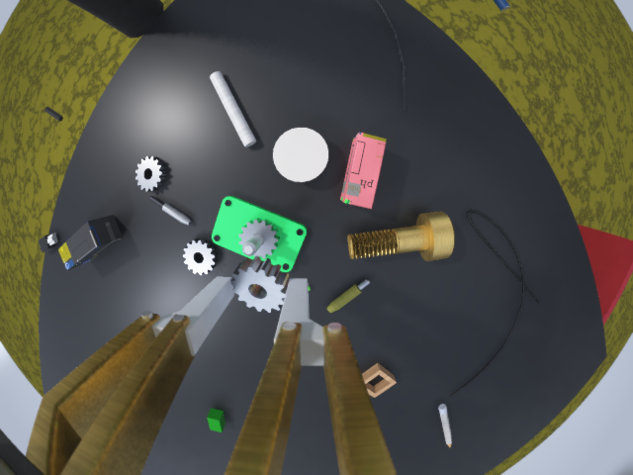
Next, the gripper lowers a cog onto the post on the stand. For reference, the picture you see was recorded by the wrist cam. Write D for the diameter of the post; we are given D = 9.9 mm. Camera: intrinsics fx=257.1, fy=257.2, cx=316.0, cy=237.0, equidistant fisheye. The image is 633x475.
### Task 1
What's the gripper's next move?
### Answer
Tilt the cog's tail end 10° right and 18° up in the image, pivoting on its leading end. Shift the cog 16.5 mm left and 7.6 mm up in the image. Then slide it straight on.
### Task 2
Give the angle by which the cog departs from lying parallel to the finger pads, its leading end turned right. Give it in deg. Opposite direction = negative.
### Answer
10
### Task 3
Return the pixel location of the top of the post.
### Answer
(248, 249)
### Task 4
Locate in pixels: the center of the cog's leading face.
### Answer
(263, 279)
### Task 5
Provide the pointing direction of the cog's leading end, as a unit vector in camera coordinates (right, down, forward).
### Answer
[0.18, -0.51, 0.84]
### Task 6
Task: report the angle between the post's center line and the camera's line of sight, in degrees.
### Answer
22
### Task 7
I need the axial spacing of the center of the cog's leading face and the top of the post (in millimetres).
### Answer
32.6
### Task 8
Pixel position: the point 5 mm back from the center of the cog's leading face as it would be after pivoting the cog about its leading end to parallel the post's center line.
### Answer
(261, 283)
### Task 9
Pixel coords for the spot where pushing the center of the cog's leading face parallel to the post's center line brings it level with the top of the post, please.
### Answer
(273, 261)
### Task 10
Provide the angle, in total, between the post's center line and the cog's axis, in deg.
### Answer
21
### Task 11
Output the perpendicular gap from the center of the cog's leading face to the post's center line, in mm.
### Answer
18.1
